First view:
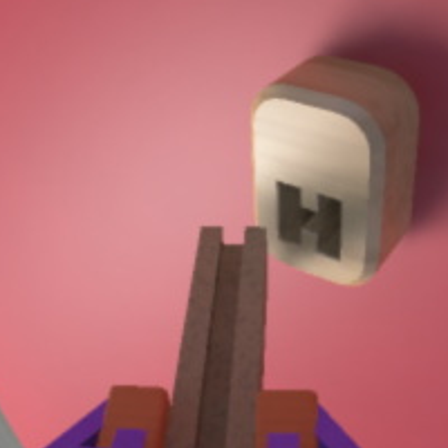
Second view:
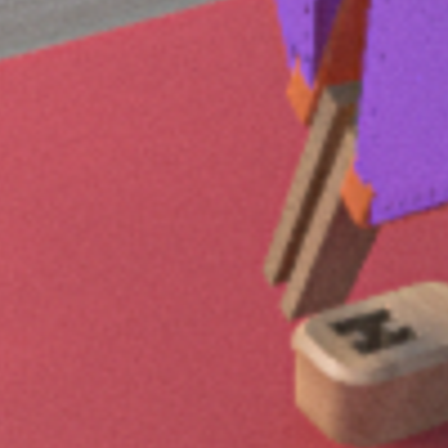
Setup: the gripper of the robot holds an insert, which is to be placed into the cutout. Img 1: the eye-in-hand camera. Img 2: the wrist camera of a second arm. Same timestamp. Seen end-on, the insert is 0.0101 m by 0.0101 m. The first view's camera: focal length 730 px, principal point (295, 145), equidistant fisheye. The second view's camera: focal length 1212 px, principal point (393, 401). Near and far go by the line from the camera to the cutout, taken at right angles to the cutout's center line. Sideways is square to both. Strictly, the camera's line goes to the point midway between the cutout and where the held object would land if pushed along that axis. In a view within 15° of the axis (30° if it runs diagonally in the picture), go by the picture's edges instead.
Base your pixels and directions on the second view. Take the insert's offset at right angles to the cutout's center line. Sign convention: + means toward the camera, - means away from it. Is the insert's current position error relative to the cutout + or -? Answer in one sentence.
The error is -.
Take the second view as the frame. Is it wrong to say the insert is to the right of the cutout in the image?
Yes
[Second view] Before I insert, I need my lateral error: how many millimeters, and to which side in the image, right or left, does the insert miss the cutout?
11.3 mm, left
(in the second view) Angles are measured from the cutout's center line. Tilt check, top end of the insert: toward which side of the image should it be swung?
Left
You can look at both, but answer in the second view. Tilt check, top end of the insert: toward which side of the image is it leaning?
Right
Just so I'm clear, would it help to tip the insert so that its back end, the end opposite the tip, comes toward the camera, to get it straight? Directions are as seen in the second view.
No
